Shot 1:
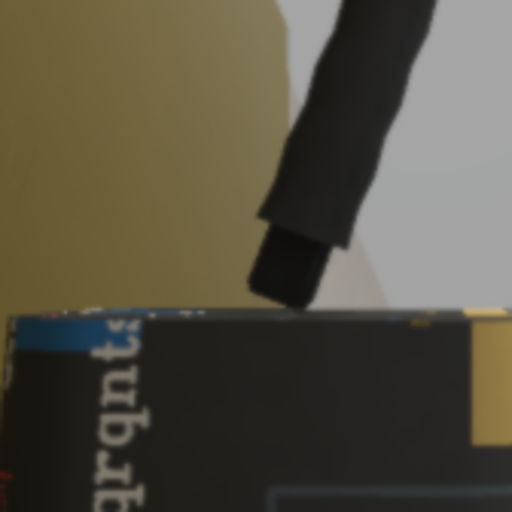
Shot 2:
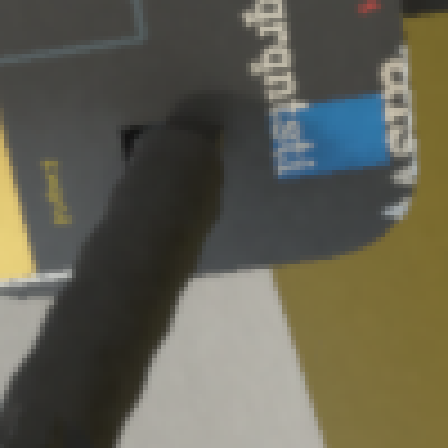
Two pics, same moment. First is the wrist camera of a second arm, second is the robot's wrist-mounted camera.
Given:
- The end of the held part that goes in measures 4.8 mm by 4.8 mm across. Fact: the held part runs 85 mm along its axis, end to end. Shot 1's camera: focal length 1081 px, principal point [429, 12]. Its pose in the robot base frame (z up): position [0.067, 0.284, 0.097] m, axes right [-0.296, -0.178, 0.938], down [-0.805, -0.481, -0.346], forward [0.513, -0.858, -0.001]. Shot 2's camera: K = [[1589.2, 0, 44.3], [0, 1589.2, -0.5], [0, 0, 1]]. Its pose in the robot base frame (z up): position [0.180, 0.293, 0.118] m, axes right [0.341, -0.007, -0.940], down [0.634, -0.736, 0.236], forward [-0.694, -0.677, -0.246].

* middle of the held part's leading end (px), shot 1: [276, 301]
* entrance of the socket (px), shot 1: [322, 311]
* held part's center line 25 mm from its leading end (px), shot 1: [378, 35]
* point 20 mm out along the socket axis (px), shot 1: [328, 85]
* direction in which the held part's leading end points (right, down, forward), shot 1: [-0.34, 0.91, -0.22]
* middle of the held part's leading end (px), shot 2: [197, 139]
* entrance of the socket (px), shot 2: [153, 149]
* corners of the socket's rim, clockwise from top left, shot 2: [118, 128], [179, 119], [188, 170], [127, 178]
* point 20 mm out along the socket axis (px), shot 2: [166, 297]
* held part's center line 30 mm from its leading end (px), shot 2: [82, 379]
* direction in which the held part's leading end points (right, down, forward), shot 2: [0.34, -0.48, 0.80]
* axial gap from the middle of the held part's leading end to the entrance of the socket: 1 mm
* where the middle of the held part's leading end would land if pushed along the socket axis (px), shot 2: [196, 133]
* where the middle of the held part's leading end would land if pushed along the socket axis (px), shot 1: [276, 312]
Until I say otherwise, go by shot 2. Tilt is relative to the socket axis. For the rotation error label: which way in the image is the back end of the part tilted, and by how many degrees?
Left, 20°
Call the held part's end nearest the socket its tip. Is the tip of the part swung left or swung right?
It's swung right.
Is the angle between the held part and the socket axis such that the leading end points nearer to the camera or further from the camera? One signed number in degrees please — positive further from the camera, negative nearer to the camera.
0
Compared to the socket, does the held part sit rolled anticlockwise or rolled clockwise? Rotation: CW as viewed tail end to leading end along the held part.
clockwise
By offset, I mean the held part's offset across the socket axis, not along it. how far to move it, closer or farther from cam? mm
farther, 1 mm
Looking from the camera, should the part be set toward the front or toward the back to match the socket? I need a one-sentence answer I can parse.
It should be set toward the back.
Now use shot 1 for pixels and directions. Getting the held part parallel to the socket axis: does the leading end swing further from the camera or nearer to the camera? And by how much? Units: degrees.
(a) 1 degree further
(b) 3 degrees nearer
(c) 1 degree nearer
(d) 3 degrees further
b
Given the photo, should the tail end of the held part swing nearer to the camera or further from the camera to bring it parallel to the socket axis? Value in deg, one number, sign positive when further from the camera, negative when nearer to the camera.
3
